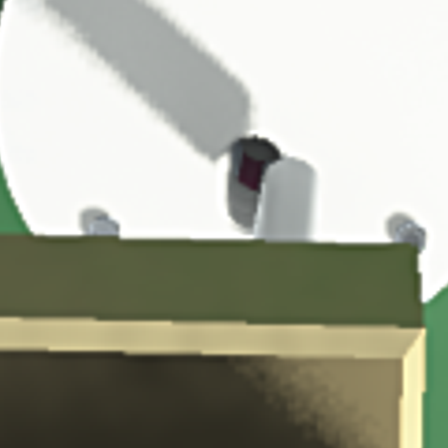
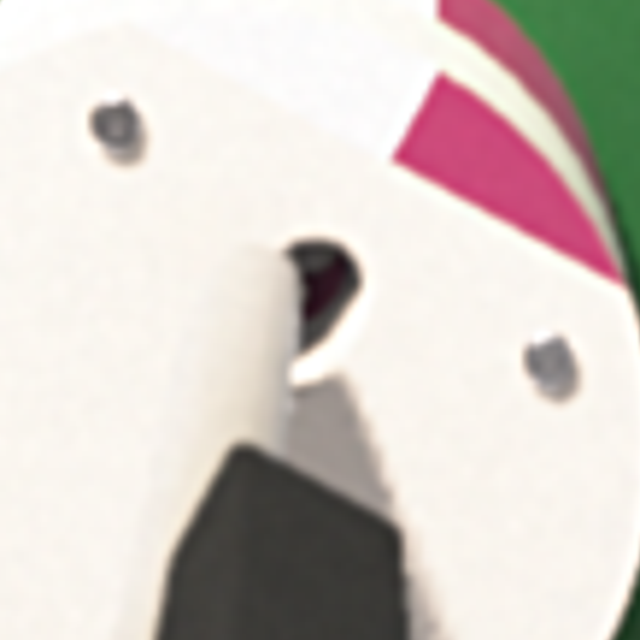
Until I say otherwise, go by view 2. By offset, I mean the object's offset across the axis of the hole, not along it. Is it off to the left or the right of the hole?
left
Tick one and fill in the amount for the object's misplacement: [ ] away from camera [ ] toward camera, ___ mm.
Toward camera, 2 mm
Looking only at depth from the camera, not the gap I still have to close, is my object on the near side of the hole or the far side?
It's on the near side.
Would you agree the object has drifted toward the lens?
Yes
